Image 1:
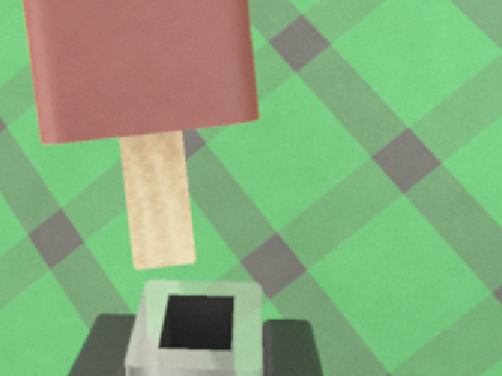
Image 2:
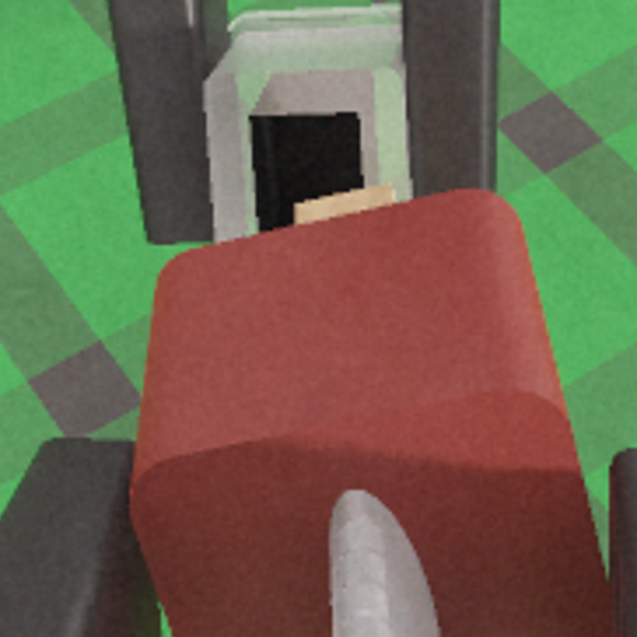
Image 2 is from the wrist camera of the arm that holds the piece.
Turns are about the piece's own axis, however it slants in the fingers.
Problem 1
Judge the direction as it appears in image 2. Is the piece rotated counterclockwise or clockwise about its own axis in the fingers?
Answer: Counterclockwise
